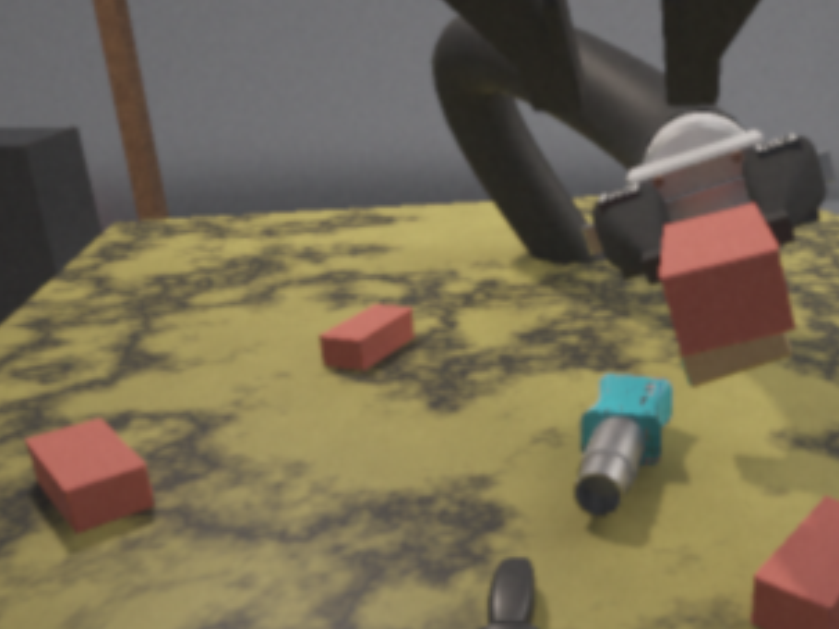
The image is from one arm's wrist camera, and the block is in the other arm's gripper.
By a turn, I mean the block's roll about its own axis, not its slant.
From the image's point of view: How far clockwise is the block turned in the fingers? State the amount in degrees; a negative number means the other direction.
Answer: 3

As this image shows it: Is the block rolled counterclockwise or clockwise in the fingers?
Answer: Clockwise
